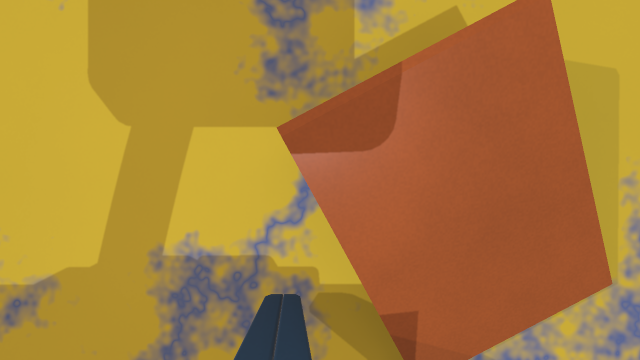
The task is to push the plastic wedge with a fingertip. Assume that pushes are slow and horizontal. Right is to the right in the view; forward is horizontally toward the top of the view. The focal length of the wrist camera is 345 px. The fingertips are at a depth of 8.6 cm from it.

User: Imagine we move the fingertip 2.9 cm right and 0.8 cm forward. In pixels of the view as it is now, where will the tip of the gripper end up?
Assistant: (401, 271)

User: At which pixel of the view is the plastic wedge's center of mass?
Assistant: (441, 179)

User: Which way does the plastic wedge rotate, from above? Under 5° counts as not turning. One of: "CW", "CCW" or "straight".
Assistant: CCW
